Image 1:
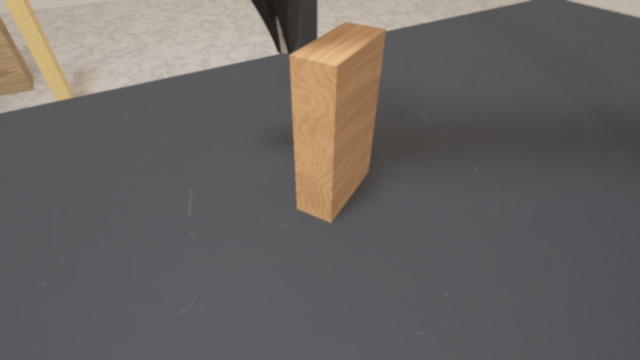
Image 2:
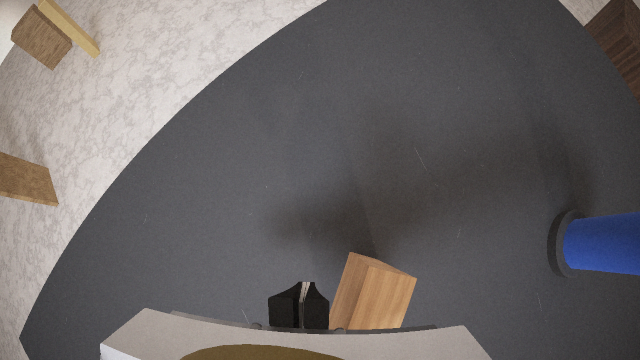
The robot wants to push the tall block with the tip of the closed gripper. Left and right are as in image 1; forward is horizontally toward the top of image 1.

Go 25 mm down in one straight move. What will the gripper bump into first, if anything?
Nothing
